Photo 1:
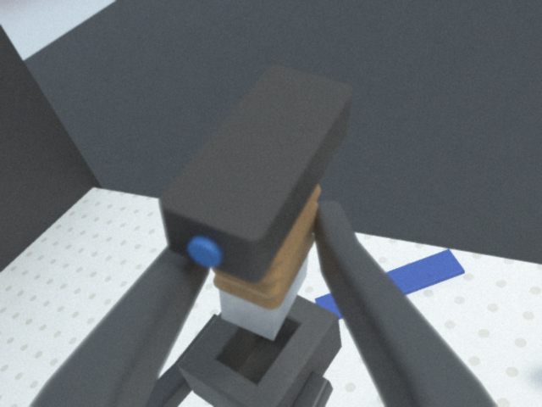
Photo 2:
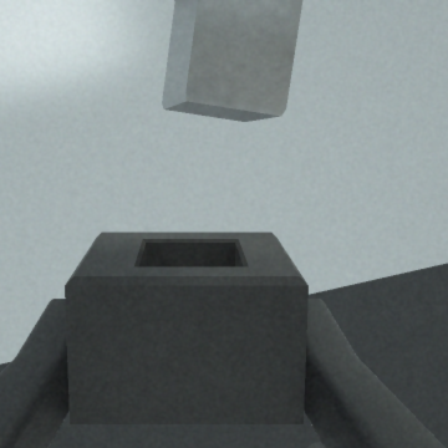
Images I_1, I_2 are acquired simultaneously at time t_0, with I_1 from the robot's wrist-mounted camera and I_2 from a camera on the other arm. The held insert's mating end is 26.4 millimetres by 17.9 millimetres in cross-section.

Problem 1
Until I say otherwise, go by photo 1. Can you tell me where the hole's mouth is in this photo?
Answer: (258, 340)
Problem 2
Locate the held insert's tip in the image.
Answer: (265, 298)
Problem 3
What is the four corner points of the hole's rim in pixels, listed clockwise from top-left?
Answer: (259, 301), (299, 323), (256, 384), (215, 358)
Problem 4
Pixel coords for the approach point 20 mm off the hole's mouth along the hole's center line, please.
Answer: (248, 311)
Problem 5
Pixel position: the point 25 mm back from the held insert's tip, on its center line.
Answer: (265, 252)
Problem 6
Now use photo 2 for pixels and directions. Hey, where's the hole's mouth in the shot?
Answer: (190, 251)
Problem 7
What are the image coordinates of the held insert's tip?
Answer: (218, 112)
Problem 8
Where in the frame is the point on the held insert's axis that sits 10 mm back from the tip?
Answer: (226, 58)
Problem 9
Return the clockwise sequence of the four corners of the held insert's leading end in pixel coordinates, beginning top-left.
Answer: (163, 109), (186, 101), (281, 116), (245, 122)
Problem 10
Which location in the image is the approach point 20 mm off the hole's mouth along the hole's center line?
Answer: (191, 144)
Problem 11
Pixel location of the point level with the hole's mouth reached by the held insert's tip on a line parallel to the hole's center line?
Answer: (217, 247)
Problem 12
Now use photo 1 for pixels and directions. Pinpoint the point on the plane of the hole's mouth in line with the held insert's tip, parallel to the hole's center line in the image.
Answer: (276, 337)
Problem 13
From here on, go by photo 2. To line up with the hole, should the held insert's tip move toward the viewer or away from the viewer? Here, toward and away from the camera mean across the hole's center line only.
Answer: toward
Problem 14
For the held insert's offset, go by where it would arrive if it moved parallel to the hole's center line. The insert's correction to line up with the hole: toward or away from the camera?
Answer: Toward
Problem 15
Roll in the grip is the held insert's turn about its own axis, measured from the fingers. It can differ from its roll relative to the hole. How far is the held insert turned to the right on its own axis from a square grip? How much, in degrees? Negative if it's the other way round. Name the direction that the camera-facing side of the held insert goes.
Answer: -25
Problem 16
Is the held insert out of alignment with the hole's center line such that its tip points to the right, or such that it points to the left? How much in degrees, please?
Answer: 8° left
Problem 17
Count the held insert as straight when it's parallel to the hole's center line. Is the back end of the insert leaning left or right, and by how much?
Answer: Right, 8°
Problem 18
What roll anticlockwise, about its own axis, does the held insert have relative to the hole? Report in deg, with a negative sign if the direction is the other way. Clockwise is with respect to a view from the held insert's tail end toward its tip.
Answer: 10
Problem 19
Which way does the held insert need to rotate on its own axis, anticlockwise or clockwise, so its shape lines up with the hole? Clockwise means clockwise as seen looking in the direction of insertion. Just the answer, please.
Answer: clockwise
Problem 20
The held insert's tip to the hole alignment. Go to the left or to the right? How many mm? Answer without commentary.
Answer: 5.0 mm left
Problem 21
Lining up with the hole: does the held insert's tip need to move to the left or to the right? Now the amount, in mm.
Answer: 5.0 mm left
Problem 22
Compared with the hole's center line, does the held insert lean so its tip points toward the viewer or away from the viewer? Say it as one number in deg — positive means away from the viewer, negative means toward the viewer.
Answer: -5
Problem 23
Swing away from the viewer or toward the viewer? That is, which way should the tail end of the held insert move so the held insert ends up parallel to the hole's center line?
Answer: toward
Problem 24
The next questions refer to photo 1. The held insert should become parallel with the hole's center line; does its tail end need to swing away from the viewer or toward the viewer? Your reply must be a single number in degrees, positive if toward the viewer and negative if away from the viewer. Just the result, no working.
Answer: -3
